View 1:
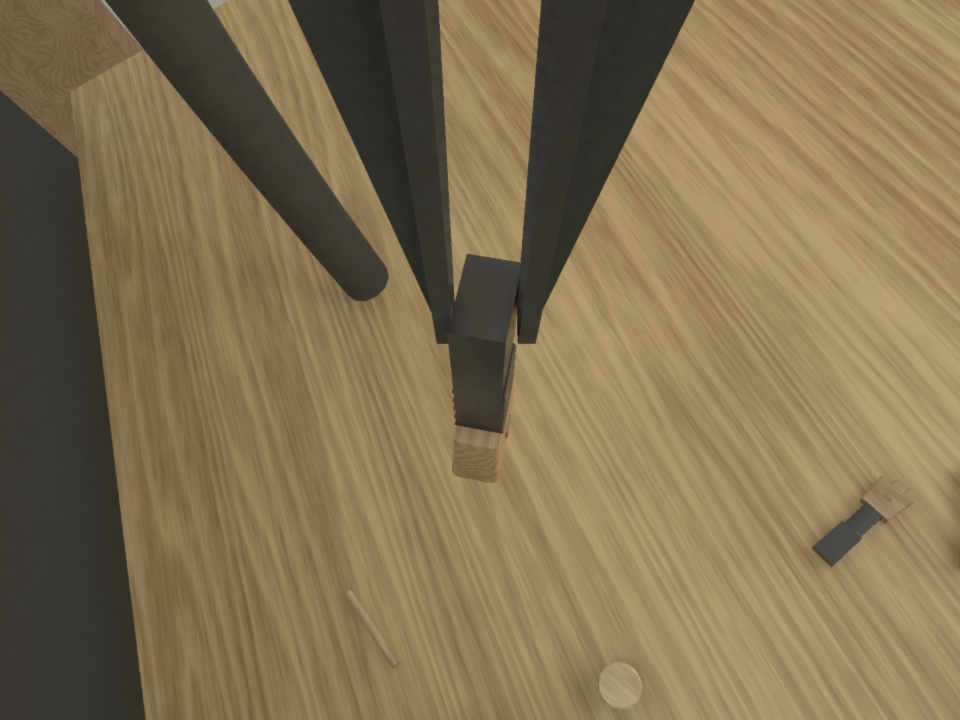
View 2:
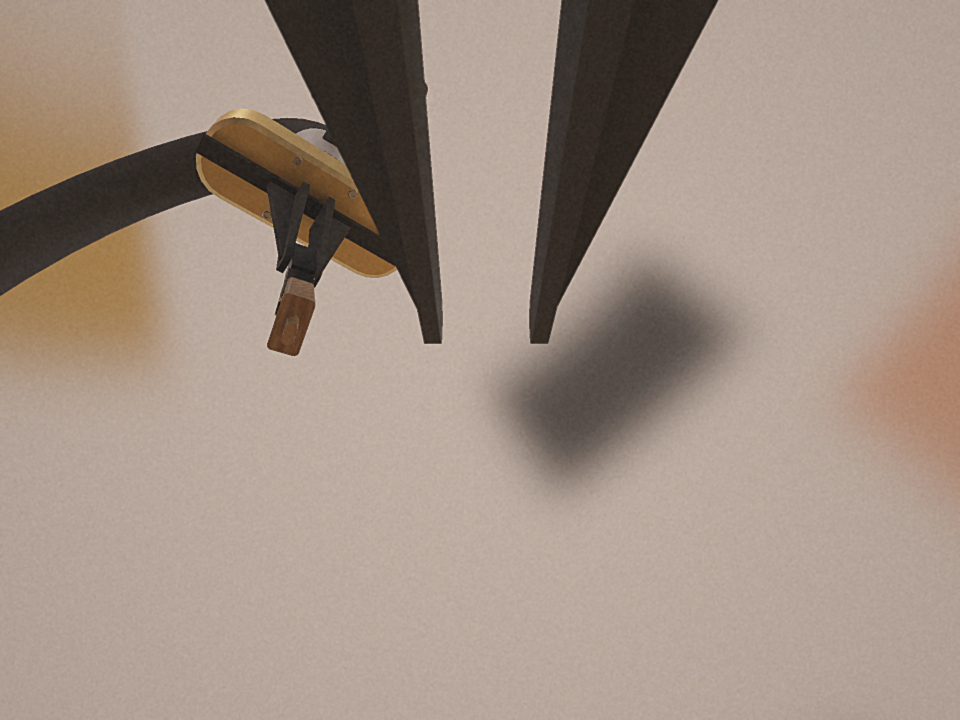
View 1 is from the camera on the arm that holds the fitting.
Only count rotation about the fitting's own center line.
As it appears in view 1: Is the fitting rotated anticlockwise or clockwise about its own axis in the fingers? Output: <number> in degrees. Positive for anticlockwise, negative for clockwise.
-11

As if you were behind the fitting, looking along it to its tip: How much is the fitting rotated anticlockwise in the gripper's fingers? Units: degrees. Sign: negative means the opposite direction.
-11

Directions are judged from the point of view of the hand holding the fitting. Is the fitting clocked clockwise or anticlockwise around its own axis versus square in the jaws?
Clockwise

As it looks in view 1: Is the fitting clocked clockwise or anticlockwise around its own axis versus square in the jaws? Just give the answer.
Clockwise
